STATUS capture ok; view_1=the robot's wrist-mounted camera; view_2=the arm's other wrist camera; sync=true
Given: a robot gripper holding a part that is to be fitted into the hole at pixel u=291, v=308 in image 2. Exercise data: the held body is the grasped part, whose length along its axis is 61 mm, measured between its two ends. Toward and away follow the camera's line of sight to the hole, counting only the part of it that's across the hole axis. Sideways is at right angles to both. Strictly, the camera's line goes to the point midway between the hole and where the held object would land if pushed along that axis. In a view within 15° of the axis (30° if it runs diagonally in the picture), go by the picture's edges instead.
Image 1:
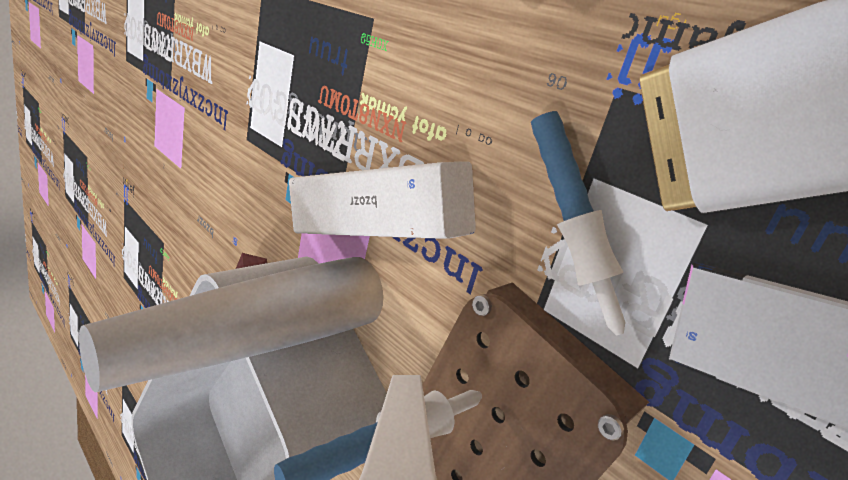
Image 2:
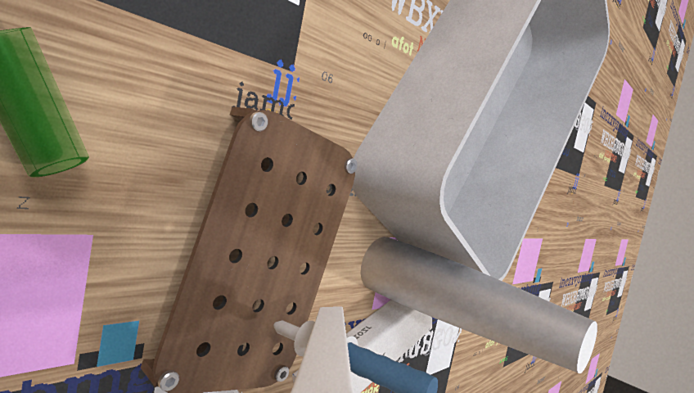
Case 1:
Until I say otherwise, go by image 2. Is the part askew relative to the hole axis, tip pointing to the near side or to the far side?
near side
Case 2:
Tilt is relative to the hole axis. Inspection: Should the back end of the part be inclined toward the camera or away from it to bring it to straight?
The back end should be inclined 4.2° toward the camera.
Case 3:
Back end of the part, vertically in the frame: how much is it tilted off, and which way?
8.2°, up
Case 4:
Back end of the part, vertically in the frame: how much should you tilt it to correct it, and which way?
8.2°, down
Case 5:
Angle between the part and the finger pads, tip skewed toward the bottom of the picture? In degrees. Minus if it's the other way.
-0.3
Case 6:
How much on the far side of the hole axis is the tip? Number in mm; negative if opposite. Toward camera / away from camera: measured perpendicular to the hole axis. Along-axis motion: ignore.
-7.6
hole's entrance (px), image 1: [462, 376]
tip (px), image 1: [479, 394]
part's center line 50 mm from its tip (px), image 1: [326, 461]
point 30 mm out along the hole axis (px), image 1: [392, 410]
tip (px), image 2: [275, 324]
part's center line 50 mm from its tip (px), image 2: [395, 376]
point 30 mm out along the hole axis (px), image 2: [345, 342]
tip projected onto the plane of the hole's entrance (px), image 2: [267, 319]
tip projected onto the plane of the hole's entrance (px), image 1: [490, 389]
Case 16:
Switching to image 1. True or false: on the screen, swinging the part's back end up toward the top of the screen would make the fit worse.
True
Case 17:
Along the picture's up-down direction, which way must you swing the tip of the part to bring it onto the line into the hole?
Upward
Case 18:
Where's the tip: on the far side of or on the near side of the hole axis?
near side
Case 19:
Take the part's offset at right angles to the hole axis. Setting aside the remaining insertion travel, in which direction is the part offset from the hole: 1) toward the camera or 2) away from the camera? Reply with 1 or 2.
1
